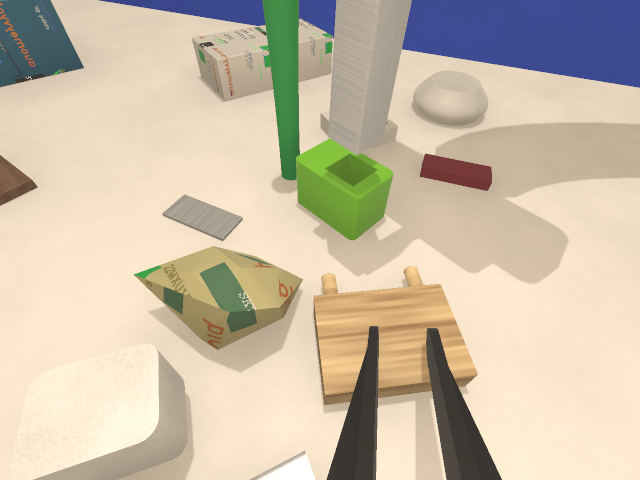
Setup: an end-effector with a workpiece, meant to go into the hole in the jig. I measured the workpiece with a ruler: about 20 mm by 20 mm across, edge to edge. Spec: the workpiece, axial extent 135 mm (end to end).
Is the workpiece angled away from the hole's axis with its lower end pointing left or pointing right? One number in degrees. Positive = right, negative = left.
-1.1

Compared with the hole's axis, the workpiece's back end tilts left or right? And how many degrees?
1.1° right

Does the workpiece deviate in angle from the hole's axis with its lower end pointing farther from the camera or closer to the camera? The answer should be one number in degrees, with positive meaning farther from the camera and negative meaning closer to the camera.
1.1

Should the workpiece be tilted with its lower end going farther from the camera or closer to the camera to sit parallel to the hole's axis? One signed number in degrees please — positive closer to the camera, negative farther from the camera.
1.1

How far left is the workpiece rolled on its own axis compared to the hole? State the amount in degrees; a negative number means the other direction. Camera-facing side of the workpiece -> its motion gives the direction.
1.6

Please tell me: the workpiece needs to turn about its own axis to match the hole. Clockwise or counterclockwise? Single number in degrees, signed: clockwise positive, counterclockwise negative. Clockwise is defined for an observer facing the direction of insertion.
-1.6
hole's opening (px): [351, 169]
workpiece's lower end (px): [355, 137]
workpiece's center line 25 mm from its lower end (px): [362, 87]
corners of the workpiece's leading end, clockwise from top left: [326, 136], [354, 122], [384, 139], [356, 155]
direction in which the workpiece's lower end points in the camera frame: [-0.05, 0.64, 0.77]
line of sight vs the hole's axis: 53.0°
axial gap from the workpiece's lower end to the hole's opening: 20.4 mm
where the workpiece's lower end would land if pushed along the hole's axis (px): [351, 171]
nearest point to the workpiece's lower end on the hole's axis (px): [355, 135]
